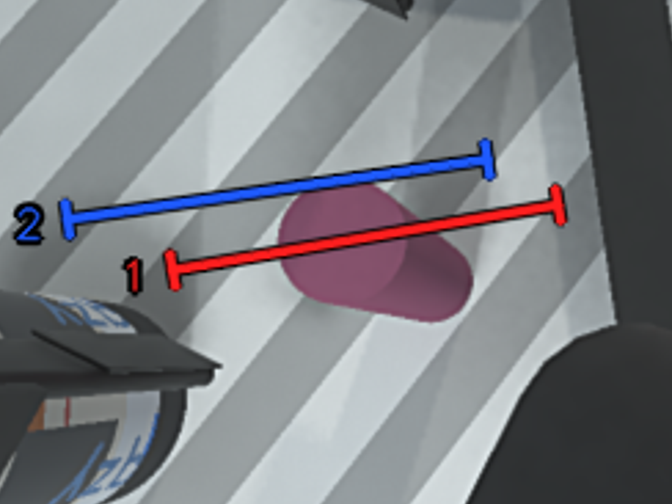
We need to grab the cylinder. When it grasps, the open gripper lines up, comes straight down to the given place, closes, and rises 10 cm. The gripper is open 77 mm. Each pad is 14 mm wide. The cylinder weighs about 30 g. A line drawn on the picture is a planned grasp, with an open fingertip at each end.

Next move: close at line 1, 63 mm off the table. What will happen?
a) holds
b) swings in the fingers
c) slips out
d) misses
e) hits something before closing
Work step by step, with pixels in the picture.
Open fingertips: (172, 270) and (558, 204)
Way in: clear.
The fingers overlap it by 22 mm from their tips.
Width at the pads: 21 mm
Once gripped, the pads press on it head-on.
Weight: about 30 g
Center of mass: (397, 265), 4 mm horizontally from the middle of where it's gripped
The pads can hold that.
Answer: a
